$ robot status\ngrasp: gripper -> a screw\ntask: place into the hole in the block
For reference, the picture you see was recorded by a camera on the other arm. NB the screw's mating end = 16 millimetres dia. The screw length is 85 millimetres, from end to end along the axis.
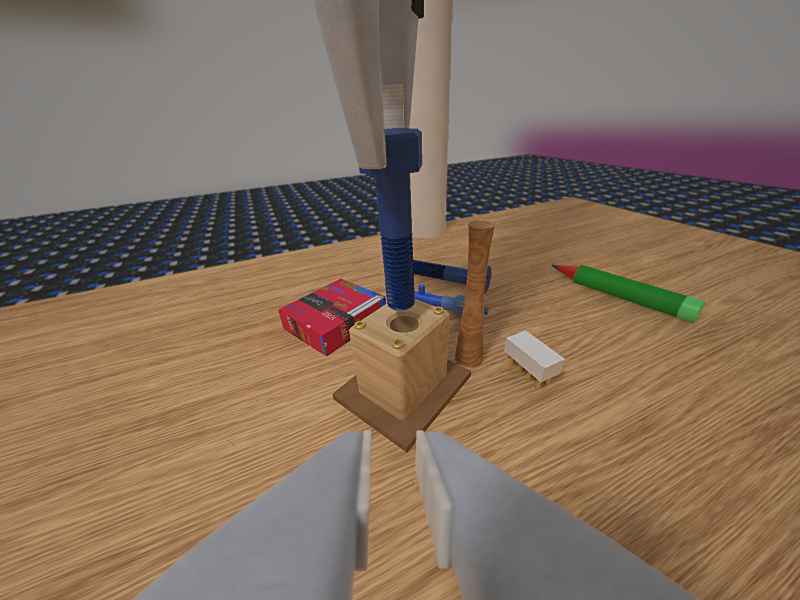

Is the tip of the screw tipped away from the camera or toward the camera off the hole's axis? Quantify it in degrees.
away, 2 degrees
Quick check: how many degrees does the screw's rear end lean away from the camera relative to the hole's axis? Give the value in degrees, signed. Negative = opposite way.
-2
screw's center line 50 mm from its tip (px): (395, 215)
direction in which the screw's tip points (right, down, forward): [0.06, 0.83, 0.56]
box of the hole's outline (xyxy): [389, 313, 418, 330]
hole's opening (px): (404, 321)
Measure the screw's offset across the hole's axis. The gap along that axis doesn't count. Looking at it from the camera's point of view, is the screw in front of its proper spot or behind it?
behind
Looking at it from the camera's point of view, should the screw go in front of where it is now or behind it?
front
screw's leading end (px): (400, 303)
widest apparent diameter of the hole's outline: 29 px
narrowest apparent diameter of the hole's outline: 17 px
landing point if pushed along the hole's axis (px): (401, 318)
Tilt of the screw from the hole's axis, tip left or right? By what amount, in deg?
right, 1 degree
